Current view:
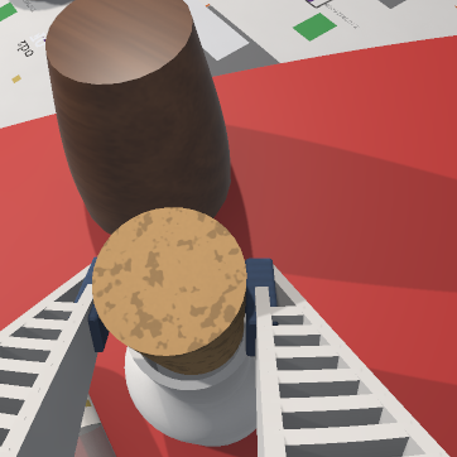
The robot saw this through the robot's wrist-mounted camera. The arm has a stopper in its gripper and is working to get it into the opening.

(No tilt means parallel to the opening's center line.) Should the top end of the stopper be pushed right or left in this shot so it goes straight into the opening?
Right.
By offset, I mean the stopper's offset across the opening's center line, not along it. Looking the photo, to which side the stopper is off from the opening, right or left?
Right
